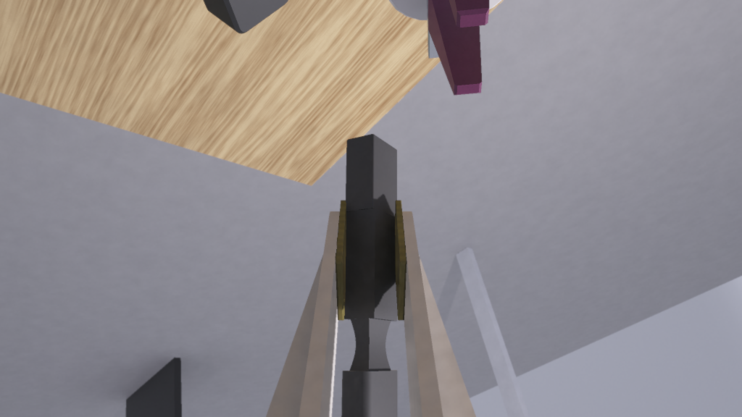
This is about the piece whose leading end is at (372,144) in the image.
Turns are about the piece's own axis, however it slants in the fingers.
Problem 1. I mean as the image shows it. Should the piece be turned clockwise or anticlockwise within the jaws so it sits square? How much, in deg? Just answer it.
clockwise, 30.7°
